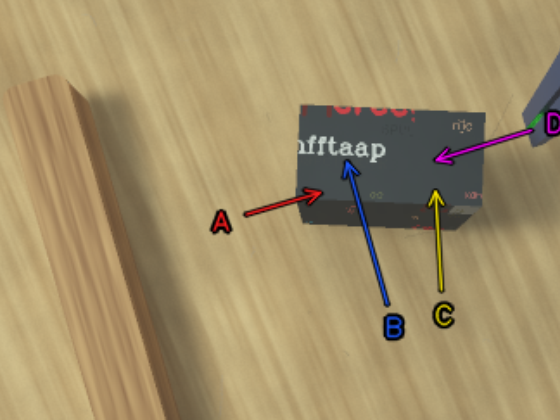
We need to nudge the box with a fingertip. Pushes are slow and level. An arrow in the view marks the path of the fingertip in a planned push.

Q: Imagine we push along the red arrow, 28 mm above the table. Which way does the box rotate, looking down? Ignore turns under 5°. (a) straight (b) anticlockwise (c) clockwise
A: a

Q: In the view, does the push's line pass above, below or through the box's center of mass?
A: Through it

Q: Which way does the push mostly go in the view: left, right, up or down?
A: right

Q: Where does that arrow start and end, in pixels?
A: From [246, 214] to [320, 192]
